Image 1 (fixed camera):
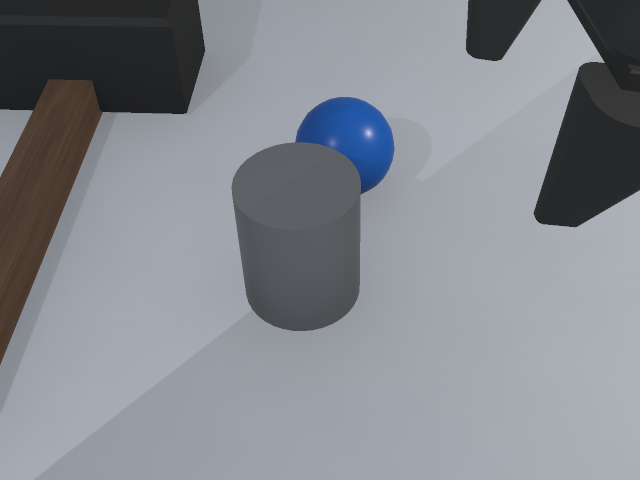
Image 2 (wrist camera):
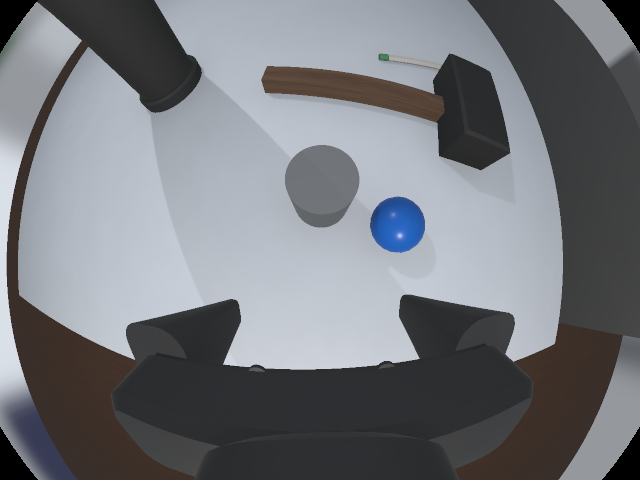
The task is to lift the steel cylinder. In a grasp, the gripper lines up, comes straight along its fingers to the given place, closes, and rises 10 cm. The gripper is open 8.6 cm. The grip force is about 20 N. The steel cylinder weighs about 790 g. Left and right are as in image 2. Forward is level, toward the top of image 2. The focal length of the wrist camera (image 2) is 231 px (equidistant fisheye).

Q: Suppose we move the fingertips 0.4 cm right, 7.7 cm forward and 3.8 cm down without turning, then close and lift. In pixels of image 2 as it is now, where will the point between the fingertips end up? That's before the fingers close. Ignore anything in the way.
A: [324, 189]

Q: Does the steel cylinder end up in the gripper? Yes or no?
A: Yes
